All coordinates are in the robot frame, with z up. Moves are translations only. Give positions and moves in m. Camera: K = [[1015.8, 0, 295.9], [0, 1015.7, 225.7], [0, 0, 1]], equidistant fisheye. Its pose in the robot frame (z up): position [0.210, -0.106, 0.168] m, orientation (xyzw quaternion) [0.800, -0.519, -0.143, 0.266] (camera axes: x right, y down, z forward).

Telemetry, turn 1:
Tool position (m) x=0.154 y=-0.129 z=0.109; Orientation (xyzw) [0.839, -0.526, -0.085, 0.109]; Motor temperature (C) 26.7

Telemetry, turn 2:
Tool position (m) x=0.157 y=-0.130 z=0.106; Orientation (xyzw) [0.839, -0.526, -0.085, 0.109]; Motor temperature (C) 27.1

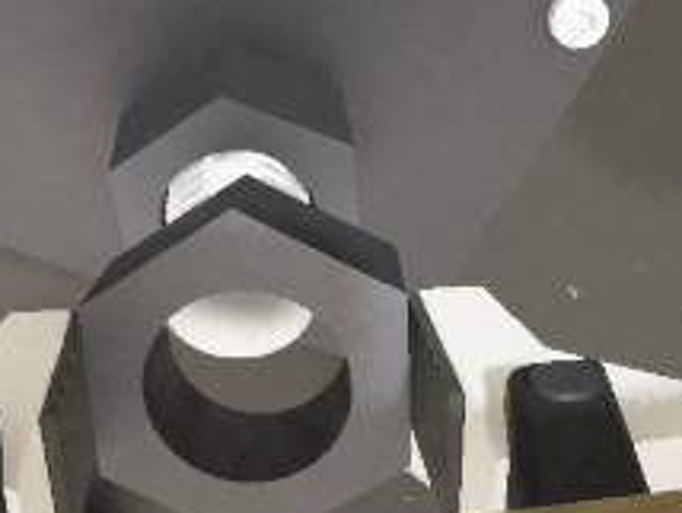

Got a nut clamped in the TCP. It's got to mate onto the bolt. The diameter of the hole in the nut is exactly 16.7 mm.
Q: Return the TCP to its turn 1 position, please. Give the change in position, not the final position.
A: x=-0.003 y=0.001 z=0.003

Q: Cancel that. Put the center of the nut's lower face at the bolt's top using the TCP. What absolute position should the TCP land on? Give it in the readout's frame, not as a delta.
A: x=0.156 y=-0.129 z=0.101
